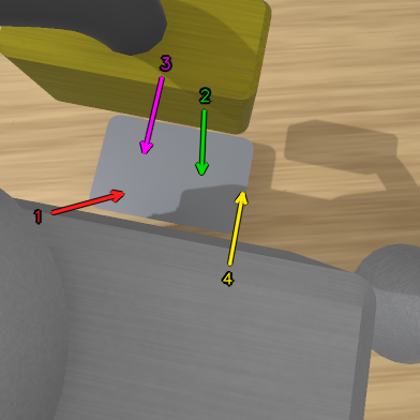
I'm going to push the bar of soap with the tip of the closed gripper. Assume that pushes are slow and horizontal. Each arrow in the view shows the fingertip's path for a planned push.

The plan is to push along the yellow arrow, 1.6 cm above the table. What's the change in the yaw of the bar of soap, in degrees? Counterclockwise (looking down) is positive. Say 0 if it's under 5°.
30
